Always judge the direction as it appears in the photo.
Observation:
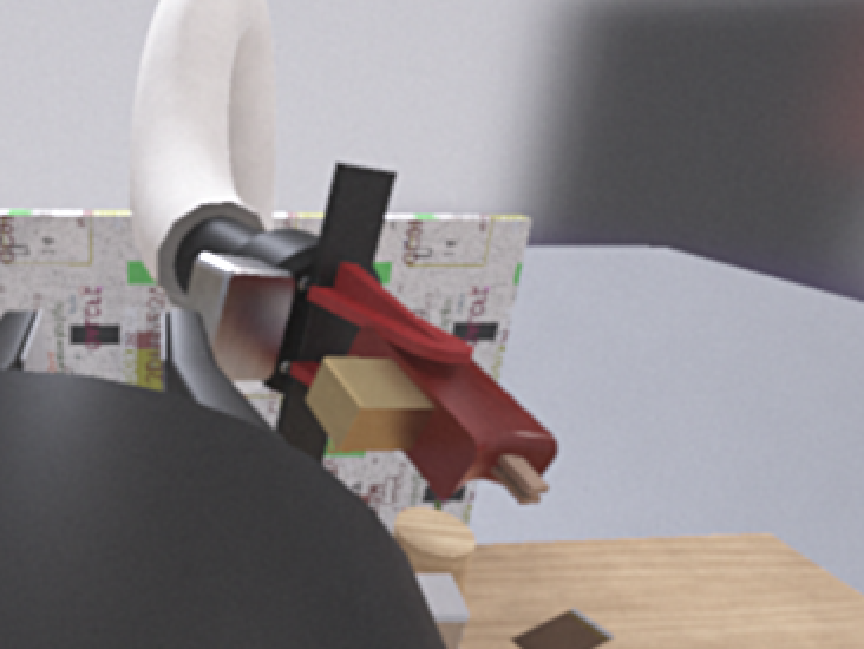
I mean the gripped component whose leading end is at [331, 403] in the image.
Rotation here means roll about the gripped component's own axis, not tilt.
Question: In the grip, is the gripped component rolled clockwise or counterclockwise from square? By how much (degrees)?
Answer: 15 degrees clockwise
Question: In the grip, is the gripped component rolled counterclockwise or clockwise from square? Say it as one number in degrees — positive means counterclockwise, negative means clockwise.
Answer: -15
